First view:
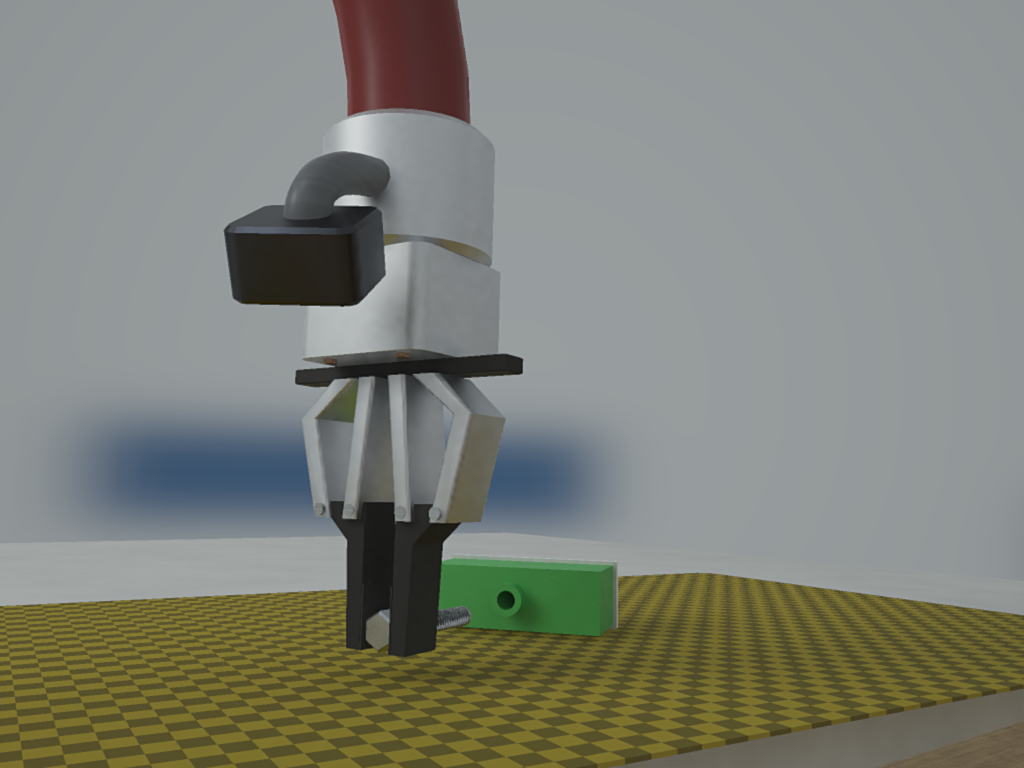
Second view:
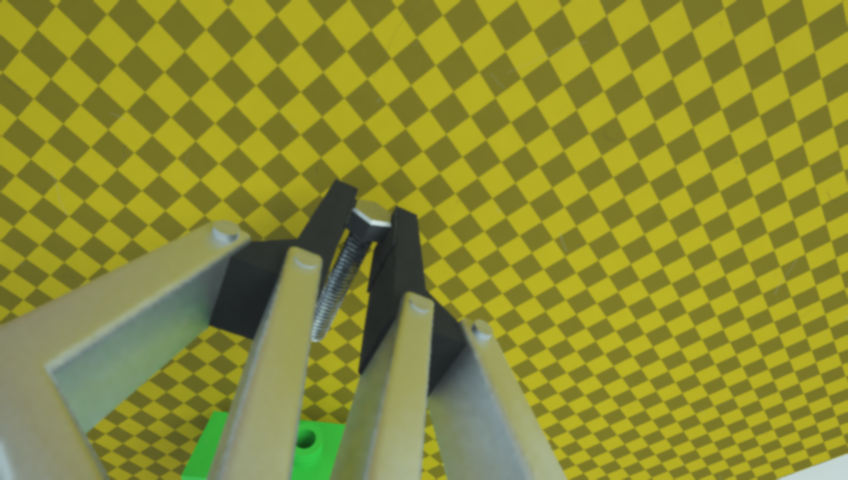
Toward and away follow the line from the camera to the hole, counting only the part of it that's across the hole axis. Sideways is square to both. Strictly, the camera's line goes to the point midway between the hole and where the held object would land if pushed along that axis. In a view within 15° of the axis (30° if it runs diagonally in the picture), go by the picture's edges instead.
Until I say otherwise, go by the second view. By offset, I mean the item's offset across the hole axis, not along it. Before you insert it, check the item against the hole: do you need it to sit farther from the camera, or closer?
Farther

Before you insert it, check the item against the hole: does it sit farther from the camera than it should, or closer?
Closer

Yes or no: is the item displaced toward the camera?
Yes

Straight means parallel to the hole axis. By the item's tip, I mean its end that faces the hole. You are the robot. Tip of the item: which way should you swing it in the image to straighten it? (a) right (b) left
a

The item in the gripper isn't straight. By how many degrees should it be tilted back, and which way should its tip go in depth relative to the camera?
2.9°, tip toward the camera
